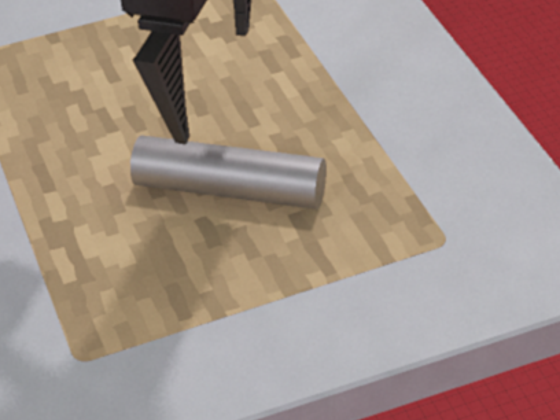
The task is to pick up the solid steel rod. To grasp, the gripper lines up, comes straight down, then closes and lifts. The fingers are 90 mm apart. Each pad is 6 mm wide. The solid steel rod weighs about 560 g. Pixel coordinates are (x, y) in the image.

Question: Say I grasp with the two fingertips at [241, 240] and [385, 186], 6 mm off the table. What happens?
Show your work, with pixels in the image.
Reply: Way in: clear.
The fingers overlap it by 18 mm from their tips.
They meet a corner or a slope.
That's too steep for friction to hold.
Answer: It slips out as the fingers close.
